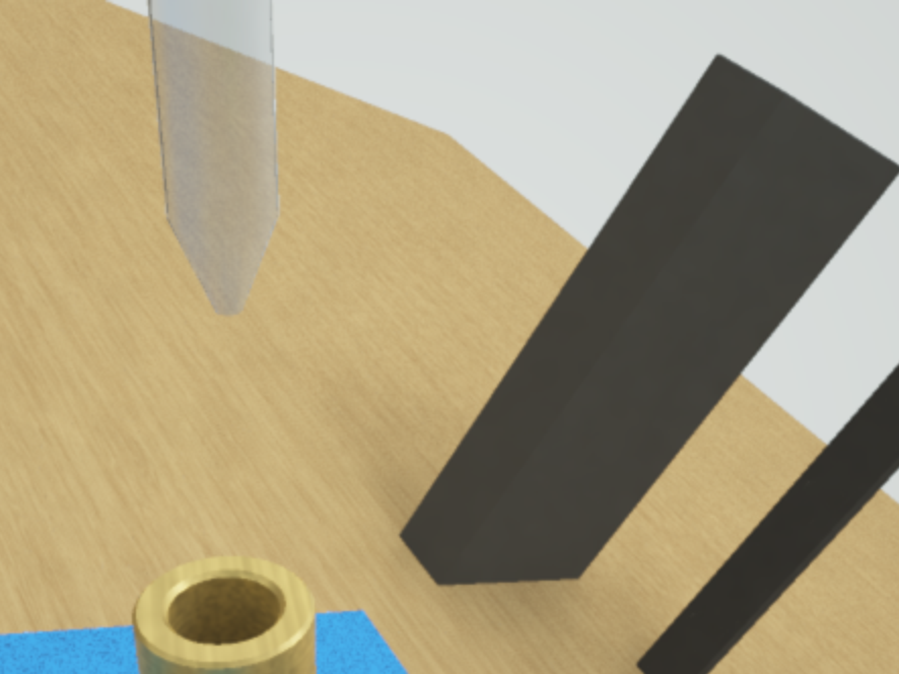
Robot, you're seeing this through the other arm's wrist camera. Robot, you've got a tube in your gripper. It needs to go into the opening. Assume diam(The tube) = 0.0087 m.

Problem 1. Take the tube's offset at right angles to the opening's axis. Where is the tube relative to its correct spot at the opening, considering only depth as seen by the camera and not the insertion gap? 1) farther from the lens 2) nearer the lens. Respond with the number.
1
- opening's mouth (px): [223, 605]
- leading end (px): [228, 310]
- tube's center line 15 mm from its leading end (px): [217, 117]
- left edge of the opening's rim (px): [166, 609]
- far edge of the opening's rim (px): [222, 572]
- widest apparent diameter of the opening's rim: 113 px
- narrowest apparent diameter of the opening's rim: 68 px
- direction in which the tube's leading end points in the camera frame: [0.01, 0.86, 0.51]
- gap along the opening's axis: 27.8 mm
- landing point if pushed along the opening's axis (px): [245, 588]
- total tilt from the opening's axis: 0°
